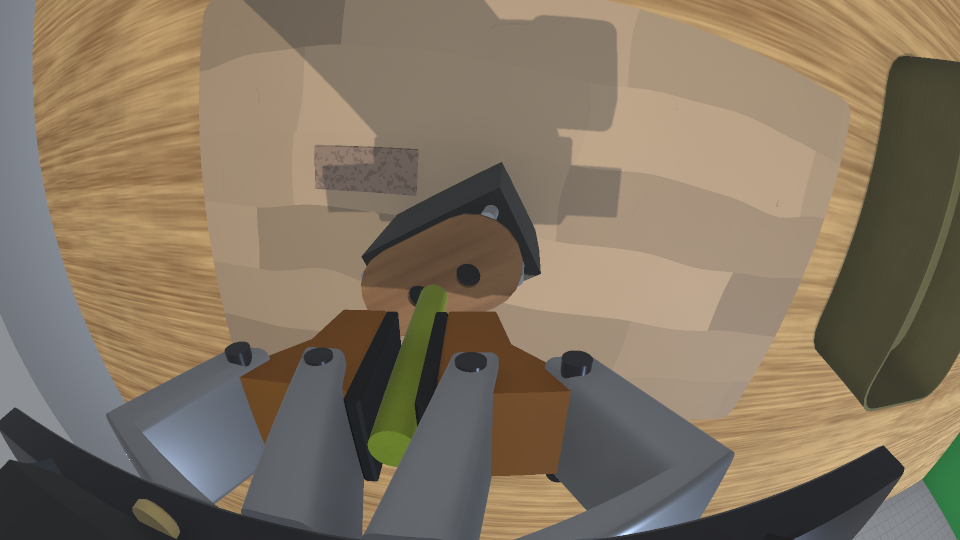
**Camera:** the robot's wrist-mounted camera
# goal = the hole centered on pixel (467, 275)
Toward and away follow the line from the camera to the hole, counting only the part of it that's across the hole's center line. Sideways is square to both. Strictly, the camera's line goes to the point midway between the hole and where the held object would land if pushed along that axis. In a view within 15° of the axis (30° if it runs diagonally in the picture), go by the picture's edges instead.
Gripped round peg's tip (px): (433, 297)
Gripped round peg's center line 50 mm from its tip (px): (400, 419)
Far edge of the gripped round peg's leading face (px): (427, 308)
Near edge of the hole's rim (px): (473, 265)
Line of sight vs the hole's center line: 22 degrees
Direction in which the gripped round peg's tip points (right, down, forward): [0.00, -0.32, 0.95]
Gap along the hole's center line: 15.8 mm
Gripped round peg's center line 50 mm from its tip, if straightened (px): (362, 416)
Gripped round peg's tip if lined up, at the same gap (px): (458, 295)
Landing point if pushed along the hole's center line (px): (445, 277)
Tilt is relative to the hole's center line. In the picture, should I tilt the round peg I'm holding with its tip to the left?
No
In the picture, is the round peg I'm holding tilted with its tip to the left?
Yes
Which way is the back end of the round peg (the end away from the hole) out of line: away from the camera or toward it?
Toward it
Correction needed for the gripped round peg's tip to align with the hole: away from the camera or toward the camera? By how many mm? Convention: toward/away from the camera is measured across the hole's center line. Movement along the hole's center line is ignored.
Toward, 4.1 mm
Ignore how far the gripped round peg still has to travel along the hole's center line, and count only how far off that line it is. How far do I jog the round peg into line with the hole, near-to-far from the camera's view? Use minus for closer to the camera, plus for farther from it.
-4.1 mm
